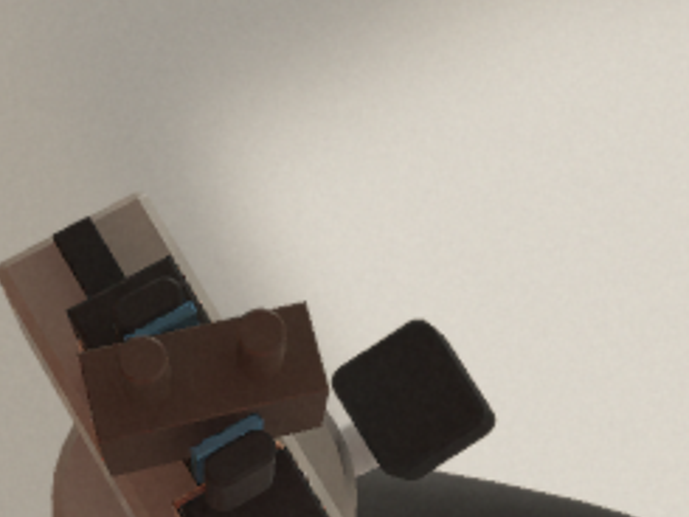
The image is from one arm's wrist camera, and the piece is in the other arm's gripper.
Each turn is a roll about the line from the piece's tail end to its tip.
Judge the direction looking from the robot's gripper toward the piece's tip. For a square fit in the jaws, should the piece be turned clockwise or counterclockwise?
clockwise
